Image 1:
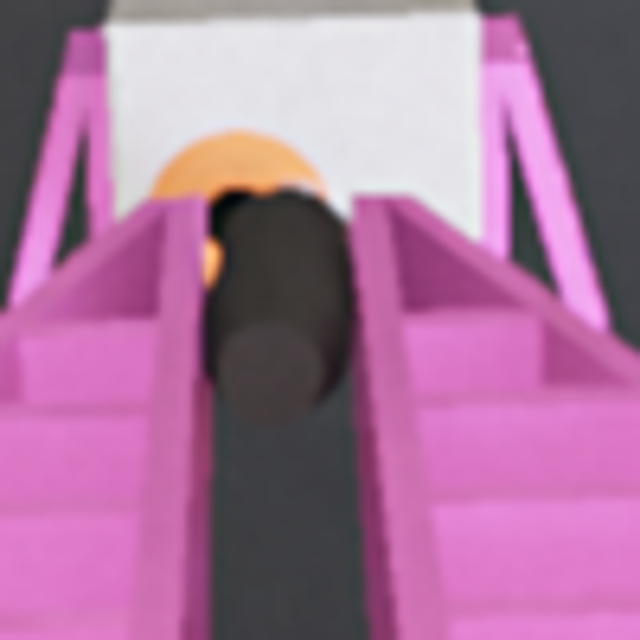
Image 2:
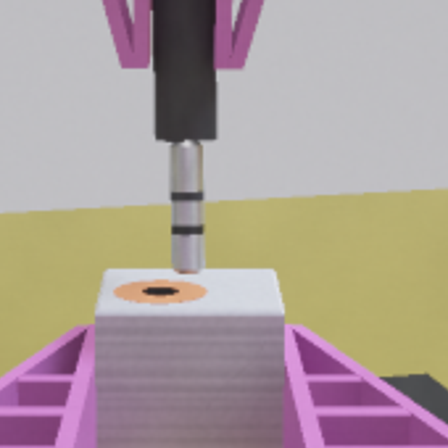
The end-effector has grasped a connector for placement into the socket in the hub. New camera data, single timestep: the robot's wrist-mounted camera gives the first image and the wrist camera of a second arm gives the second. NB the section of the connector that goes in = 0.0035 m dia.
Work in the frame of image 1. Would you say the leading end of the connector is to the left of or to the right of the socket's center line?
Right

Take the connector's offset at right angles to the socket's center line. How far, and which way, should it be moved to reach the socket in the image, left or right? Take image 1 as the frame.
3 mm left

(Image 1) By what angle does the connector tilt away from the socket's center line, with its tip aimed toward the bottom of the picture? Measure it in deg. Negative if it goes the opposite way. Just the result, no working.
+6

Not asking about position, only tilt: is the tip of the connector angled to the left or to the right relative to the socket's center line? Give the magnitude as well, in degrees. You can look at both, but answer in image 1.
Right, 1 degree

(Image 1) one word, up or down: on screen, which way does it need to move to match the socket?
down

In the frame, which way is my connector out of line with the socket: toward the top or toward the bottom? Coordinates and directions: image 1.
top
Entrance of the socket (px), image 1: (238, 220)
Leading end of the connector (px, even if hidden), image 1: (294, 209)
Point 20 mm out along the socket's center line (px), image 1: (232, 330)
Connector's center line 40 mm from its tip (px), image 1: (272, 353)
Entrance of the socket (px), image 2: (160, 291)
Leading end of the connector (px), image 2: (188, 272)
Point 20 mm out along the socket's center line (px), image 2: (159, 102)
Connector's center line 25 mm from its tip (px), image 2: (184, 33)
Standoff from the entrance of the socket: 0.2 cm
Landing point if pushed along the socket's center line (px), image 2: (188, 289)
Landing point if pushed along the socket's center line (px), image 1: (294, 201)

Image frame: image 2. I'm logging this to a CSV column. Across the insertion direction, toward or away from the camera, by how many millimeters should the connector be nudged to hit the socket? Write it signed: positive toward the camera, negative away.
1

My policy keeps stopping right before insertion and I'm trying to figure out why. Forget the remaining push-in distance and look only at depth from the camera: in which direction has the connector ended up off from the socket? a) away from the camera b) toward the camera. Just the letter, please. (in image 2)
a
